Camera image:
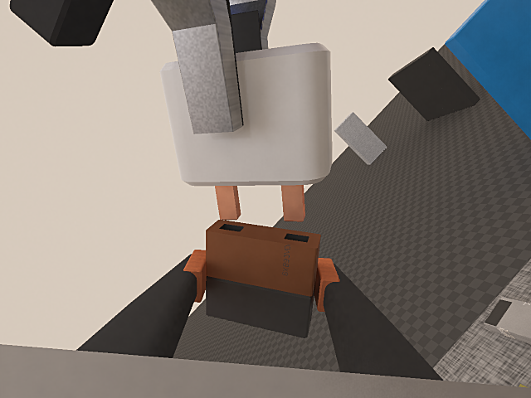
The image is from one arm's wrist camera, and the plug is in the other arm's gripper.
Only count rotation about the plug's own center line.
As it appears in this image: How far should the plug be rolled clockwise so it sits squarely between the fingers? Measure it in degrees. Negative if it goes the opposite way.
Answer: 0

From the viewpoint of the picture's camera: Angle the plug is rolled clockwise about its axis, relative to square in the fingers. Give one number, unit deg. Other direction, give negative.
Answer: 0
